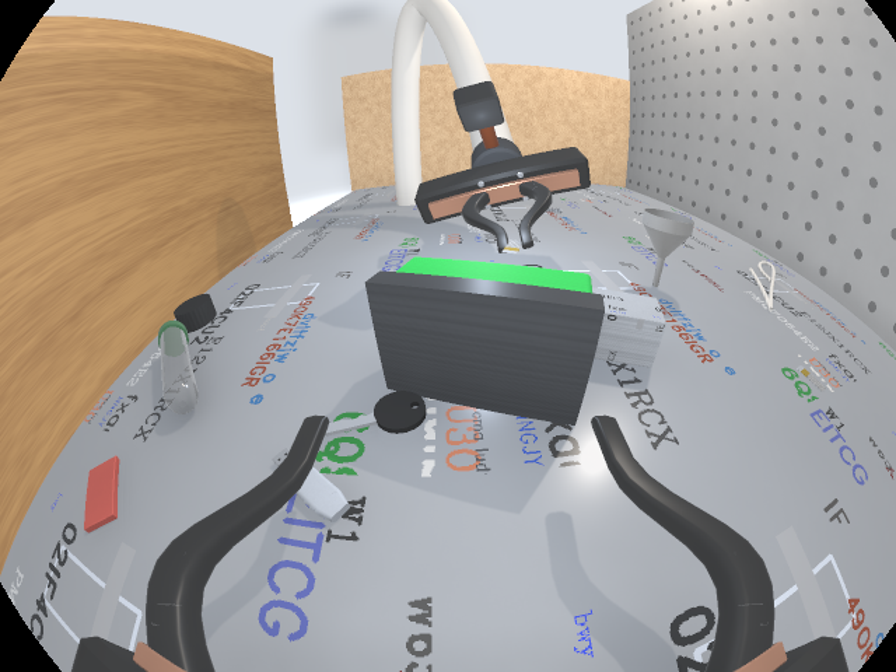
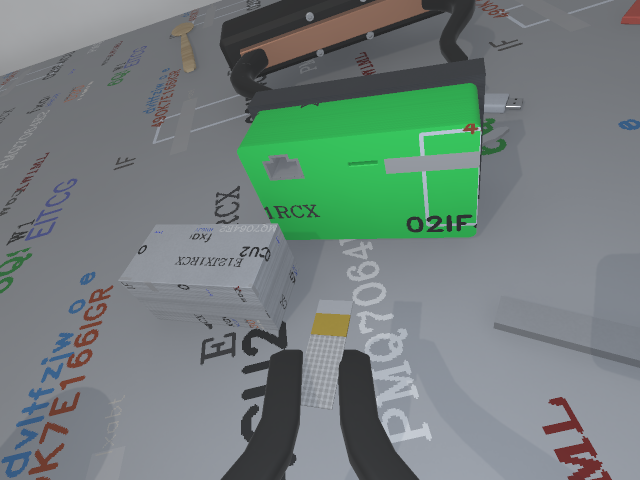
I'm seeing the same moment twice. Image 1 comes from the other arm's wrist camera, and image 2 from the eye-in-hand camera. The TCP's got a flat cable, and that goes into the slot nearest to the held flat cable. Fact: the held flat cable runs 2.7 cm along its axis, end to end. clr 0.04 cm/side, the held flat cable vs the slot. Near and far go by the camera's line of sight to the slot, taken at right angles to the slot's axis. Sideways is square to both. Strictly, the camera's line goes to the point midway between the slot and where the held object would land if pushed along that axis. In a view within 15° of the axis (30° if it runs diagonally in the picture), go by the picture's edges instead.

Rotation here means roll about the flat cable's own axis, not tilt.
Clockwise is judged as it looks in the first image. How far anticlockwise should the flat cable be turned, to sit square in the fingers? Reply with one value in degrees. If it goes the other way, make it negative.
16
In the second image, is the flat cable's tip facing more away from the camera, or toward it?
away
